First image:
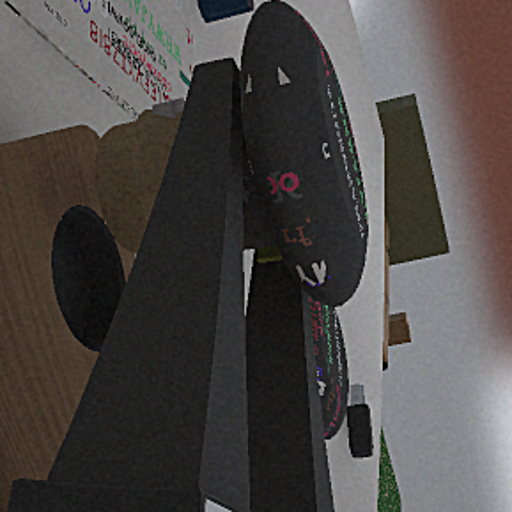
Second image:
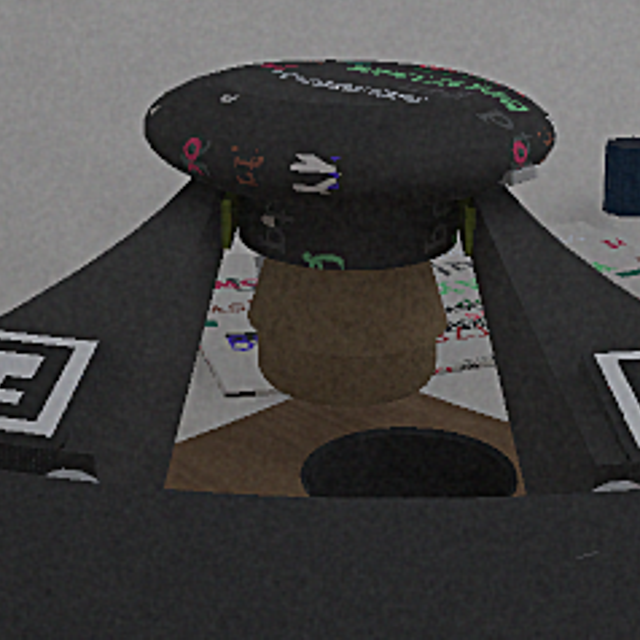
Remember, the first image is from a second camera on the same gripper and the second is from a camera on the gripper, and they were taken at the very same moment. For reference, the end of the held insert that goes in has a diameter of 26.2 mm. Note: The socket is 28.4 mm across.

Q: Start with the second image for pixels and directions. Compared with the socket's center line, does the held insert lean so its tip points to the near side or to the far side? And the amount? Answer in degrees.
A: 0.0°
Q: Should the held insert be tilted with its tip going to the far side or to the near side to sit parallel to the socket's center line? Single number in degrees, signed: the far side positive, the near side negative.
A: 0.0
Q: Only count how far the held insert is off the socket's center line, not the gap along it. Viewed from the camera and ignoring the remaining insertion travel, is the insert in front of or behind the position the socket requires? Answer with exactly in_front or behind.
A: behind
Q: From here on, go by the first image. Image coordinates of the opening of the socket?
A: (92, 278)
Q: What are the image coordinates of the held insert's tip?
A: (125, 190)
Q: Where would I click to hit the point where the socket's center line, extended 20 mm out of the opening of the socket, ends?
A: (182, 264)
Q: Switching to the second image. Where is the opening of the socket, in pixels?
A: (409, 474)
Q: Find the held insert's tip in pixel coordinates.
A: (346, 370)
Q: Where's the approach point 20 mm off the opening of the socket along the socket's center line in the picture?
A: (412, 349)
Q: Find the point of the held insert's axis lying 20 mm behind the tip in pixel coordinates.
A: (347, 245)
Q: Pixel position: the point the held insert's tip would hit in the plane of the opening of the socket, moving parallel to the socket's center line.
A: (346, 430)
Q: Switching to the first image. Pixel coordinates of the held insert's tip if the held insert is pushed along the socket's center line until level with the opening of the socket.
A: (80, 199)
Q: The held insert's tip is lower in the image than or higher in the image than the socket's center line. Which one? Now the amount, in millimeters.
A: higher, 16.2 mm
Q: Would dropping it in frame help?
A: Yes
